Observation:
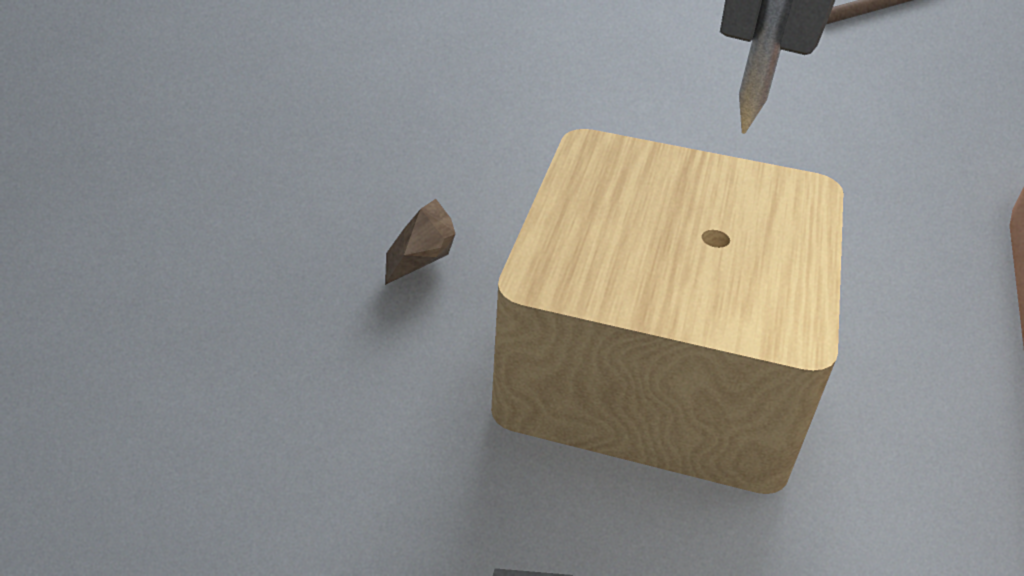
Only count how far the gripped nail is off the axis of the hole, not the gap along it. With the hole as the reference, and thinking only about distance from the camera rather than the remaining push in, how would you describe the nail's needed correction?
Closer to the camera
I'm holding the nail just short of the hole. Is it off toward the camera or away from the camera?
It's off away from the camera.
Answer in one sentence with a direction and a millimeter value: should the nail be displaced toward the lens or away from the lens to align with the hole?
It should be displaced 4 mm toward the lens.
